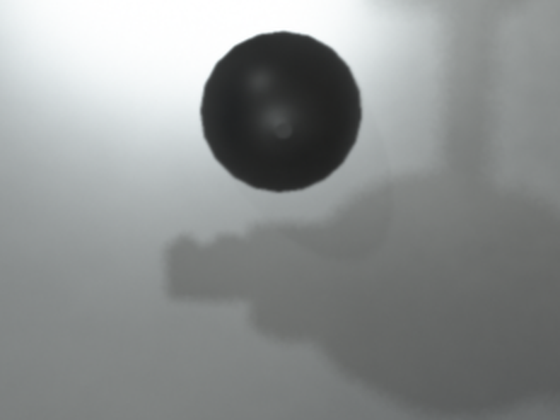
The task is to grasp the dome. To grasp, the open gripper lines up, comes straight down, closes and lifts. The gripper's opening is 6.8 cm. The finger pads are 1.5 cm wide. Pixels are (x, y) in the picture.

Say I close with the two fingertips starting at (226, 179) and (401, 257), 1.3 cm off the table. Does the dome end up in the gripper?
No
